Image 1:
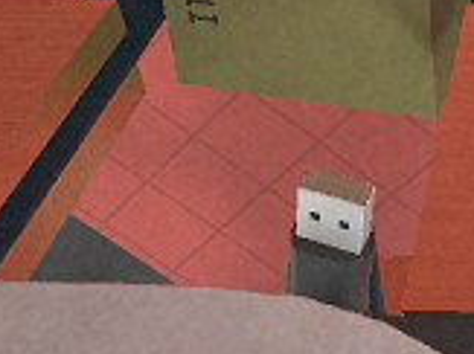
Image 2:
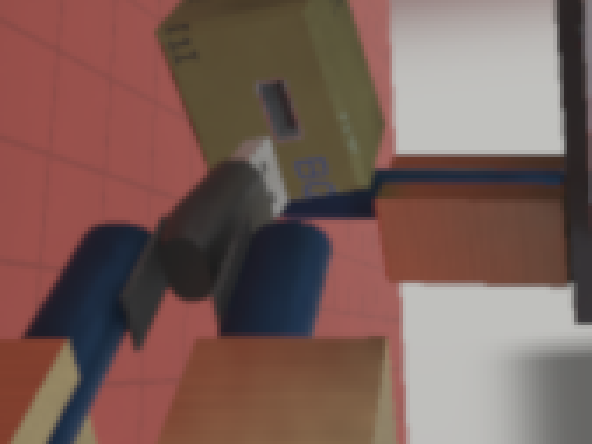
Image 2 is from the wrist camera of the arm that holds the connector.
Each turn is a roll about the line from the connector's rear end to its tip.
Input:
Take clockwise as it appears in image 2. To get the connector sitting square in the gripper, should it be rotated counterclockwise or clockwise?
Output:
clockwise
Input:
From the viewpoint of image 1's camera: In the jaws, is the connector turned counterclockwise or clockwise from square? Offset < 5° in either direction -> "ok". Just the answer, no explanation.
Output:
clockwise
